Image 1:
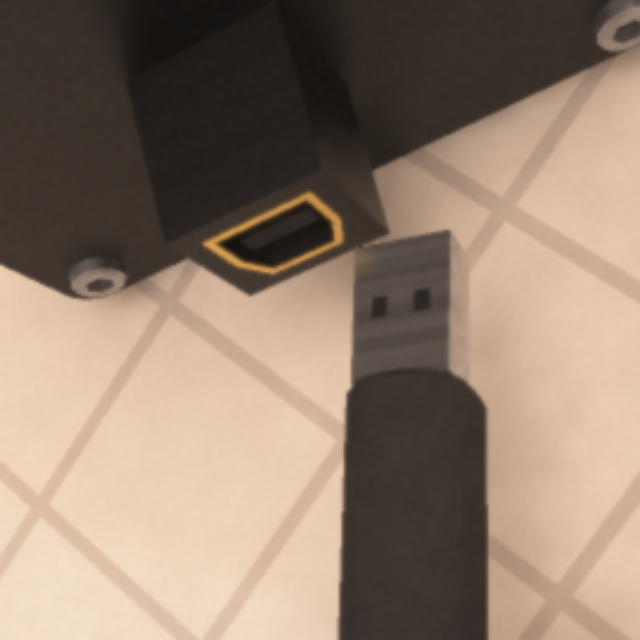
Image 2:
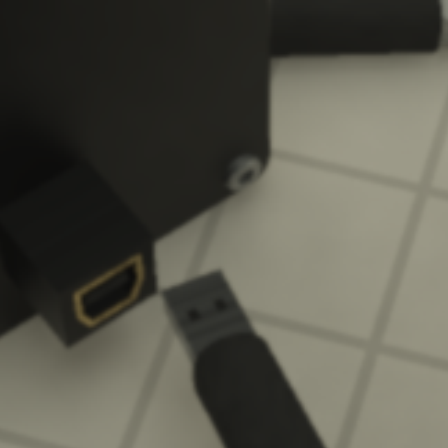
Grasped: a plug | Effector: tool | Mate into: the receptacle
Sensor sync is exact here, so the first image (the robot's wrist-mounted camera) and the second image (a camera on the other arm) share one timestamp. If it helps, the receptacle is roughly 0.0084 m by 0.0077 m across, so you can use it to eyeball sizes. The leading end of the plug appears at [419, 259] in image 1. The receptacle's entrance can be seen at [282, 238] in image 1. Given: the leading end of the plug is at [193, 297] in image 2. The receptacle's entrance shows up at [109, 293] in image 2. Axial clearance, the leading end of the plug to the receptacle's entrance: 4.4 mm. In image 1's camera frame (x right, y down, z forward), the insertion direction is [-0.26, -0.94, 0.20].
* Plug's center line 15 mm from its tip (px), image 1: [416, 434]
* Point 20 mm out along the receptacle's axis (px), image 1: [344, 470]
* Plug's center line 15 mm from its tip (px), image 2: [239, 382]
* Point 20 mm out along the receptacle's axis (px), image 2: [205, 407]
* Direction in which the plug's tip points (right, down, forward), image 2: [-0.39, -0.64, 0.66]
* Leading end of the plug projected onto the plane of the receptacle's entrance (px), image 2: [172, 273]
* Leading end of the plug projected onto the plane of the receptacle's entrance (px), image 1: [405, 211]

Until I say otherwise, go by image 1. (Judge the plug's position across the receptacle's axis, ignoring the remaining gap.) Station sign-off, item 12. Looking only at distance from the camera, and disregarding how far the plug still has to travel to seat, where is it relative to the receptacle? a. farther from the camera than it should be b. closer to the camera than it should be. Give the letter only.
a

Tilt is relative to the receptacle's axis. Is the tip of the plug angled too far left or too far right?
Too far right

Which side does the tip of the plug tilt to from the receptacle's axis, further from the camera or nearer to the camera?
Further

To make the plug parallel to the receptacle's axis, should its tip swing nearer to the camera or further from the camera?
Nearer
